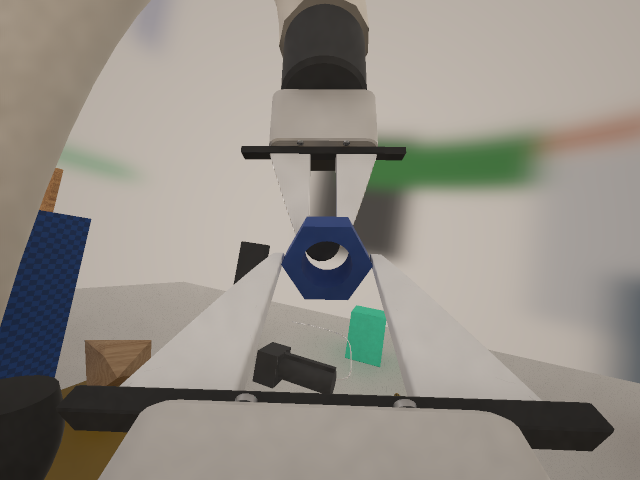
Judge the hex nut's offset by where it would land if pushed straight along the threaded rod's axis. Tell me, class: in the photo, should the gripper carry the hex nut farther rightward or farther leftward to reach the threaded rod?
It should carry it farther leftward.
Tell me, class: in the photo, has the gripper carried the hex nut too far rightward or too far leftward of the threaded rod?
It has carried it too far rightward.
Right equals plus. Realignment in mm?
-2.9 mm
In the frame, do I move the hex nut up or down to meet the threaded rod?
up
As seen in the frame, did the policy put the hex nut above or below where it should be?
Below
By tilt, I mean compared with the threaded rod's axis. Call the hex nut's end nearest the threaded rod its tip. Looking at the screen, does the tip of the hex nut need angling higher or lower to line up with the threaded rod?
Lower
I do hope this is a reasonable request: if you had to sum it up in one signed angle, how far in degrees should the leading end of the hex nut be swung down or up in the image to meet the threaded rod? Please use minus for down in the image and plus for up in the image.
-18°
